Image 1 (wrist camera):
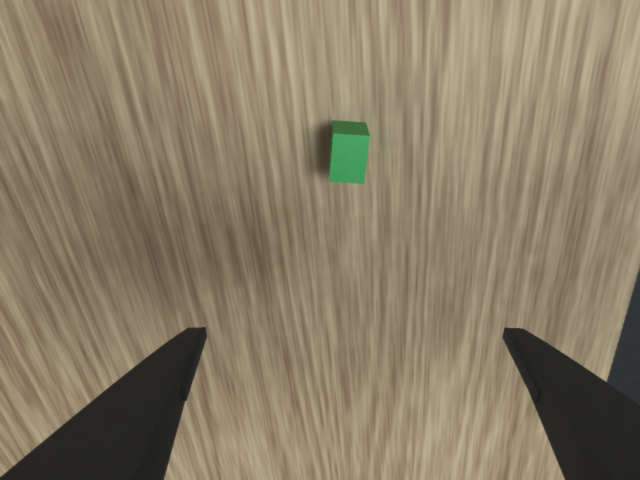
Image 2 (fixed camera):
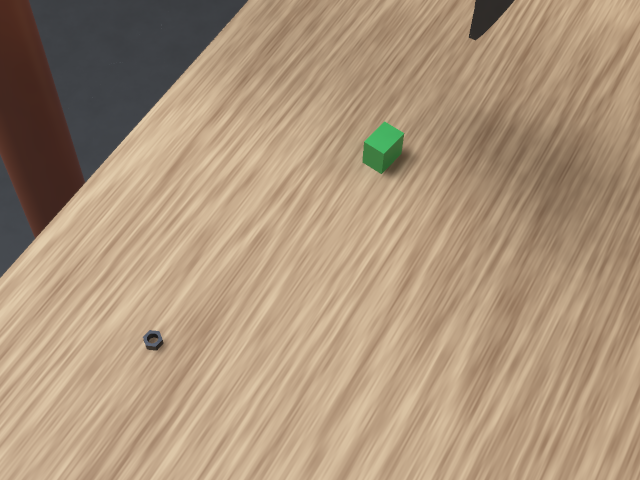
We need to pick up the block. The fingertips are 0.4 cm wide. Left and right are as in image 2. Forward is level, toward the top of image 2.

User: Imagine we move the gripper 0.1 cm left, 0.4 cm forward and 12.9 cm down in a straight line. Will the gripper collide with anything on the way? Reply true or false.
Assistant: false
